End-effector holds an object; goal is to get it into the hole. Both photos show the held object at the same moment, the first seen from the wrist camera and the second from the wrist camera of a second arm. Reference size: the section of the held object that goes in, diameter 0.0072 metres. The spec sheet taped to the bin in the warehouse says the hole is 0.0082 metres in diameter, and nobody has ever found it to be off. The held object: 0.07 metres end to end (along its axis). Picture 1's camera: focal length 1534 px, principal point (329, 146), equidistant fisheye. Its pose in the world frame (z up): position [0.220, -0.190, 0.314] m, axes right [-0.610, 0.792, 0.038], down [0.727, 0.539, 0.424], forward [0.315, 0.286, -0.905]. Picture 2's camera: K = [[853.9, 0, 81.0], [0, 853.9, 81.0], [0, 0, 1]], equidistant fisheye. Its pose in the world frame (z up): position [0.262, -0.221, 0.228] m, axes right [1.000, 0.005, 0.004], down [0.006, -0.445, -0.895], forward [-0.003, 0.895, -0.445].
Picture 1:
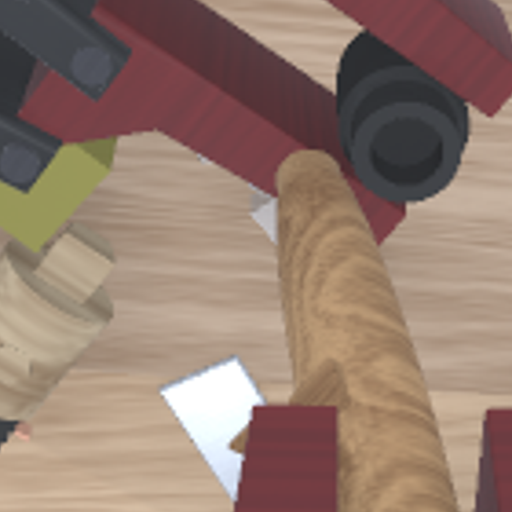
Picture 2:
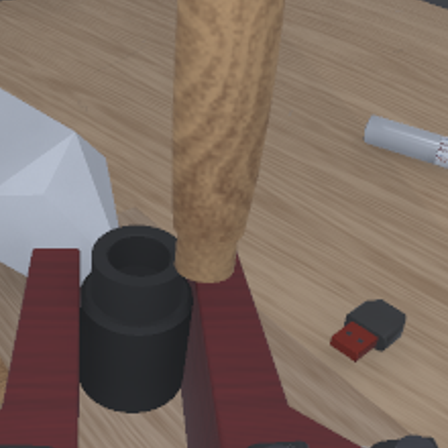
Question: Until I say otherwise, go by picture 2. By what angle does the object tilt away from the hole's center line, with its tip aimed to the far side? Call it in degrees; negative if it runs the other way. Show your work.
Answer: Tip at (204, 268)
30 mm back along its center line: (229, 21)
If it were straight, that would be at (230, 40)
The difference has a component of 25.6 px to the far side
At about 4.08 px/mm, that's 25.6 / 4.08 = 6.3 mm
Its back end leans asin(6.3 / 30) = 12° that way, so its tip points to the near side
So: -12
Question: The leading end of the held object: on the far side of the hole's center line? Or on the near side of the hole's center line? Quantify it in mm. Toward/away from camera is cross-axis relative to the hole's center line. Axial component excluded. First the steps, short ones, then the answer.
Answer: Picture 2: tip at (204, 268), hole at (139, 254)
Picture 1: tip at (307, 175), hole at (406, 153)
Let g be the gap along the axis, d the offset away from picture 2's camera, and s the offset to the right in picture 2
s ≈ 8.2 mm
In picture 2 it looks -1.2 mm out along the axis: 0.76 g + 0.65 d - 0.03 s = -1.2
In picture 1 it looks -11.0 mm across the axis (right is positive): 0.61 d - 0.8 s = -11.0
Solving: g = 5.0 mm, d = -7.3 mm
So: Near side, 7.3 mm
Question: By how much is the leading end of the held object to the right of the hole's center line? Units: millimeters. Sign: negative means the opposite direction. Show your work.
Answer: Tip at (204, 268), hole at (139, 254)
Gap along the axis ≈ 5.0 mm
Pushed straight in, it lands at (200, 298)
Its miss has a component of 64.7 px right
Scale that way ≈ 7.93 px/mm
Offset = 64.7 / 7.93 = 8.2 mm
So: +8.2
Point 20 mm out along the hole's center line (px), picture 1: (415, 235)
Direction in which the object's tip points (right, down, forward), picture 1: [-0.15, -0.54, 0.83]
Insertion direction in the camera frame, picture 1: [0.00, -0.41, 0.91]
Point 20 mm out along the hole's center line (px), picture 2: (147, 123)
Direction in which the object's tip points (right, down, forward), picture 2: [-0.04, 0.96, 0.29]
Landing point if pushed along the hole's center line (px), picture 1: (308, 156)
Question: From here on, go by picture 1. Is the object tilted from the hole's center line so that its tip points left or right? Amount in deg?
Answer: Left, 8°
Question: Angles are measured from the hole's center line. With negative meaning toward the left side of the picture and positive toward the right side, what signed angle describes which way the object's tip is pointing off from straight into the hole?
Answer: -8°
